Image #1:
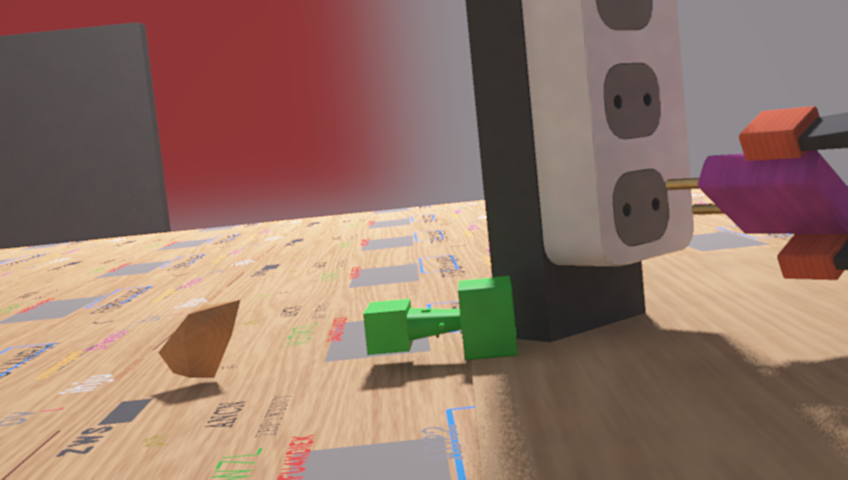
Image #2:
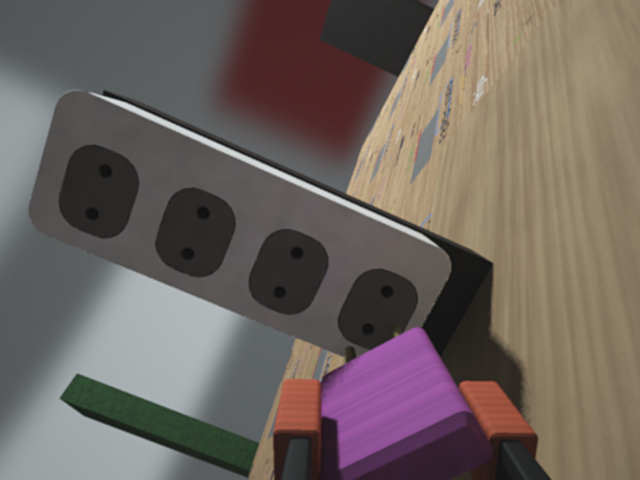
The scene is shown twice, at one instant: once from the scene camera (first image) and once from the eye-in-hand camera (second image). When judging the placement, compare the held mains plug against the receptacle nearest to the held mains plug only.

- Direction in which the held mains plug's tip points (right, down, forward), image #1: [-0.67, 0.00, 0.74]
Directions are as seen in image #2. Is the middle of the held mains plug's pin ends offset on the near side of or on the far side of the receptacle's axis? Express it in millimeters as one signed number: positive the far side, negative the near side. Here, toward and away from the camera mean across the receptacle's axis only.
0.6
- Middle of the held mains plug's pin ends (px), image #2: (371, 339)
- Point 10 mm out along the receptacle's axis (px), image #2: (380, 320)
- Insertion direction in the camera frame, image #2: [0.01, -0.21, 0.98]
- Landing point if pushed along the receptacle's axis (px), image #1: (634, 198)
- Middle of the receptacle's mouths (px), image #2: (377, 310)
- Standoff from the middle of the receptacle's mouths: 21.4 mm
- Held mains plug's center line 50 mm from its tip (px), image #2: (396, 436)
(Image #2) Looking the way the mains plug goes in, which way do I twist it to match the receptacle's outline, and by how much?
Counterclockwise, 36°
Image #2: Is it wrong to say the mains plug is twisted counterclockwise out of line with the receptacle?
Yes
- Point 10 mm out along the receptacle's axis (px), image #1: (663, 206)
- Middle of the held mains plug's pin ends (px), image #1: (681, 197)
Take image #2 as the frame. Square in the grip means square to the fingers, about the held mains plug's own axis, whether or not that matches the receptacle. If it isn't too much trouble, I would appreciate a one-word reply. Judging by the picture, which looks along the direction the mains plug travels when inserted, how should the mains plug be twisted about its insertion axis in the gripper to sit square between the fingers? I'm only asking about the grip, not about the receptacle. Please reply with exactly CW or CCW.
CW
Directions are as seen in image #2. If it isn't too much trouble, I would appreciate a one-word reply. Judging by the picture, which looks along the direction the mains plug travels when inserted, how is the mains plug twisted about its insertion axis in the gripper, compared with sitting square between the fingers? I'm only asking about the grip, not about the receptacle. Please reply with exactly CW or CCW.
CCW
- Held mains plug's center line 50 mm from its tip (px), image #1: (805, 193)
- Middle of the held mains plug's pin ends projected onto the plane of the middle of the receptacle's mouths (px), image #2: (365, 315)
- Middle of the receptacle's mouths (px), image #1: (641, 207)
